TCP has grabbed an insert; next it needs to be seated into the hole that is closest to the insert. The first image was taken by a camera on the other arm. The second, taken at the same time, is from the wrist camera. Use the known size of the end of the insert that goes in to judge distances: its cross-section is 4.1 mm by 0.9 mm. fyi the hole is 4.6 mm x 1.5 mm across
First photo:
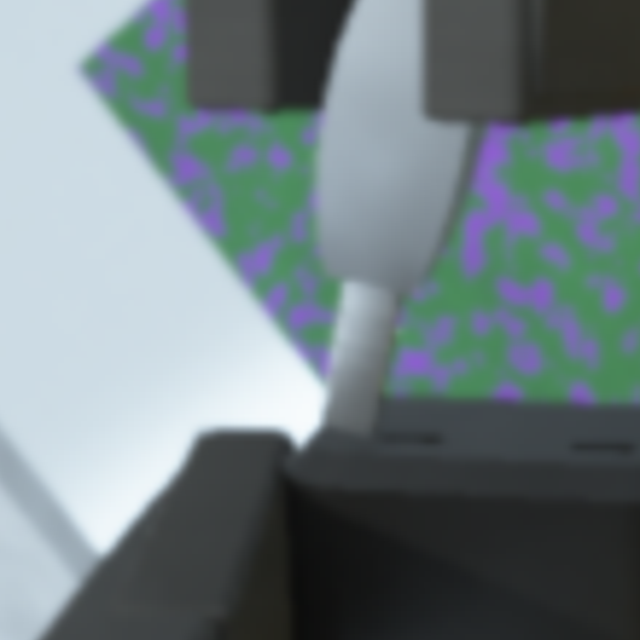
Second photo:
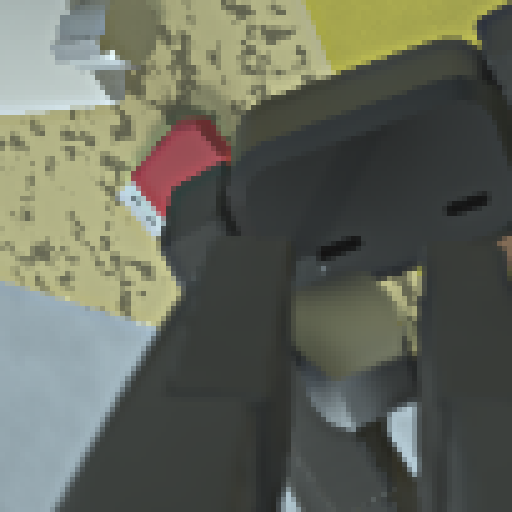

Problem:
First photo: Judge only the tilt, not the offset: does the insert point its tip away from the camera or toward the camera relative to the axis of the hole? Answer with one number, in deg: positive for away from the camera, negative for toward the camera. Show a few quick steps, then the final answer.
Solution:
If it were straight, the insert would be seen about 73° from end-on
It's seen about 70° from end-on
Its tail end leans 73 - 70 = 3° toward the camera, so its tip points away from the camera
Answer: 3
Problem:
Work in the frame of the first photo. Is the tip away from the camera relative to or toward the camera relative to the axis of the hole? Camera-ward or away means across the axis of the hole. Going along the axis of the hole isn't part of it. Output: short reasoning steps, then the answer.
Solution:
The first photo: tip at [347, 428], hole at [412, 438]
The second photo: tip at [297, 266], hole at [340, 247]
Let g be the gap along the axis, d the offset away from the first photo's camera, and s the offset to the right in the first photo
s ≈ -4.4 mm
In the first photo it looks 0.8 mm out along the axis: 0.95 g + 0.3 d + 0.01 s = 0.8
In the second photo it looks 1.6 mm out along the axis: 0.37 g - 0.79 d - 0.48 s = 1.6
Solving: g = 0.6 mm, d = 0.9 mm
Answer: Away
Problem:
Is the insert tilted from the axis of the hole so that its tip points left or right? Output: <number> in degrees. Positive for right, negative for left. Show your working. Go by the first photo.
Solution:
Tip at [347, 428]
20 mm back along its center line: [402, 146]
If it were straight, that would be at [336, 137]
The difference has a component of 65.1 px right
At about 15.47 px/mm, that's 65.1 / 15.47 = 4.2 mm
Its tail end leans asin(4.2 / 20) = 12° that way, so its tip points left
Answer: -12
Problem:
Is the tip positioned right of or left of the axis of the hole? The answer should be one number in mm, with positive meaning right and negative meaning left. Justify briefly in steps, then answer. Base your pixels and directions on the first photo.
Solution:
Tip at [347, 428], hole at [412, 438]
Gap along the axis ≈ 0.6 mm
Pushed straight in, it lands at [347, 436]
Its miss has a component of 65.1 px left
Scale that way ≈ 14.73 px/mm
Offset = 65.1 / 14.73 = 4.4 mm
Answer: -4.4
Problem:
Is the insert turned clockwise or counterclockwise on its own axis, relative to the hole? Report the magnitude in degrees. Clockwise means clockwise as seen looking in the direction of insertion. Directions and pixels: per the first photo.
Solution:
Can't tell exactly from this view: probably between 7° clockwise and 23° counterclockwise. A closer look or another angle would help.
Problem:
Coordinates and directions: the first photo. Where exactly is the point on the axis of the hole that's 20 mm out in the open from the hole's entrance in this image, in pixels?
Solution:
[405, 147]
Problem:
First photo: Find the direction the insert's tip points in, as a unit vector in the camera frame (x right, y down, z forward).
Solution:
[-0.22, 0.91, 0.34]
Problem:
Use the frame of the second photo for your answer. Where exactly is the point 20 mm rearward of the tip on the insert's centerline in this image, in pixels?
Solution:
[343, 337]
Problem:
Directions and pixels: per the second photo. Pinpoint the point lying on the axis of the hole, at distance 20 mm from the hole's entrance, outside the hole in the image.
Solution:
[344, 333]
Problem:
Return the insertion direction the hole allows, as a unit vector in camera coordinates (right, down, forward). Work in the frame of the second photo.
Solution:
[-0.06, -0.38, 0.93]
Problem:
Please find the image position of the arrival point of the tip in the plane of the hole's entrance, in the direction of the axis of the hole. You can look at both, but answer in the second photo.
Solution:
[297, 263]
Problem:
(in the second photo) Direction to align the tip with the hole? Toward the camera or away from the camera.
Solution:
Toward
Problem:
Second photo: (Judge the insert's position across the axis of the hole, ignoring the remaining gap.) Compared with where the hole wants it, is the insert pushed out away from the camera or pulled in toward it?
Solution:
Pushed out
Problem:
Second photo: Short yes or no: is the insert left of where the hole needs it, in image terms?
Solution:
Yes
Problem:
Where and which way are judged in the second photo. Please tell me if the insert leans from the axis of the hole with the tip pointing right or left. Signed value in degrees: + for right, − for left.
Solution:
-12
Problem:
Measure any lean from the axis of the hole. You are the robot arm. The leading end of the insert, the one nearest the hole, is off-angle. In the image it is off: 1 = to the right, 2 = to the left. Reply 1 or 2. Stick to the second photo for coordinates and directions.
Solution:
2
